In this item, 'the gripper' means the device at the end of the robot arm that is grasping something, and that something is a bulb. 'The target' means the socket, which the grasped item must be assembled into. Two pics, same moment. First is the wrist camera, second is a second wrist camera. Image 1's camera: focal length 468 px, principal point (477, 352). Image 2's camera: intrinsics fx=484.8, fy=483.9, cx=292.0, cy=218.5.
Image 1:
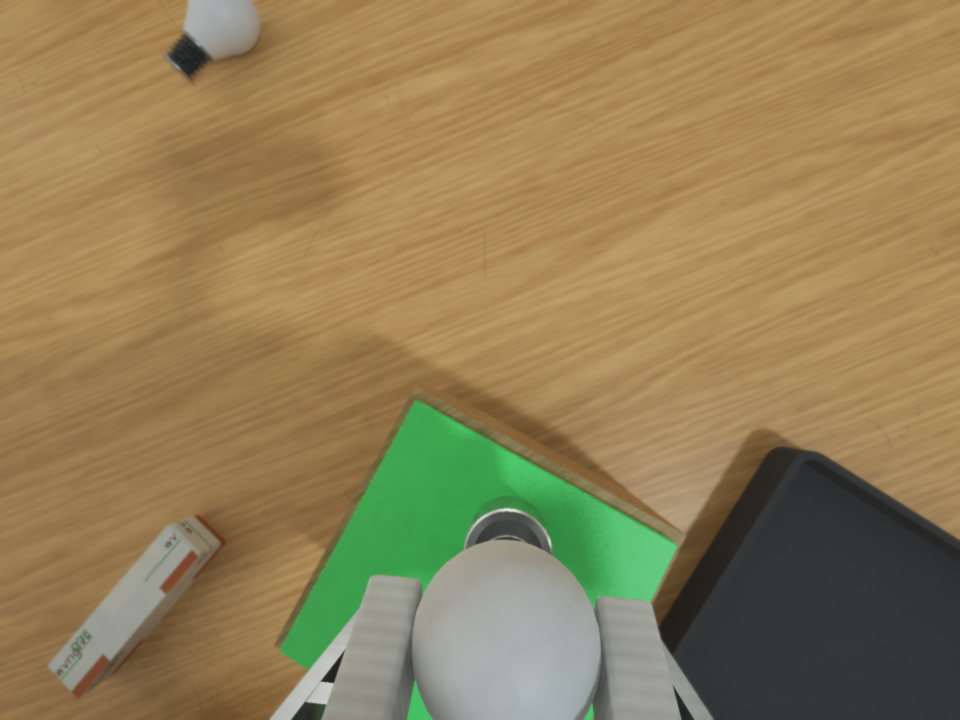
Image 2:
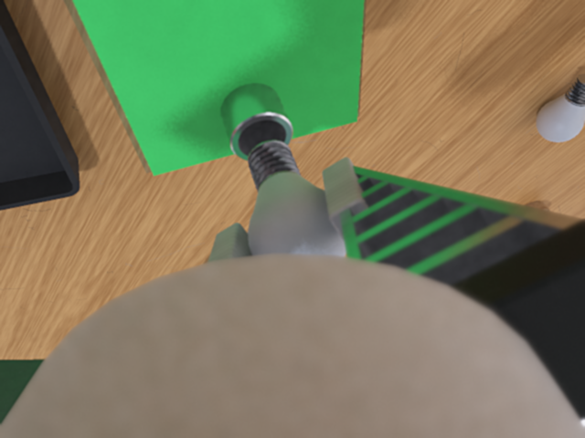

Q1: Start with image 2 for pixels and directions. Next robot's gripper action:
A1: It's lined up and straight, so slide it straight in.
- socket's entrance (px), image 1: (507, 555)
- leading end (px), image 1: (507, 567)
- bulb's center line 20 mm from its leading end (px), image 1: (505, 617)
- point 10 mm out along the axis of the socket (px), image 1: (507, 573)
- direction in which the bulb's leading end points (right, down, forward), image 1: [0.08, 0.10, 0.99]
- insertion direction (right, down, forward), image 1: [0.07, 0.10, 0.99]
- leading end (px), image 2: (268, 155)
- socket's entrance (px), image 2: (262, 139)
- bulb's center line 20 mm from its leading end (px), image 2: (290, 213)
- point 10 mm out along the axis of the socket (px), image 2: (272, 165)
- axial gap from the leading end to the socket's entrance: 6 mm
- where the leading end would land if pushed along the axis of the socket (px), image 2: (262, 139)
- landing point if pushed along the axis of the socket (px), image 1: (507, 555)
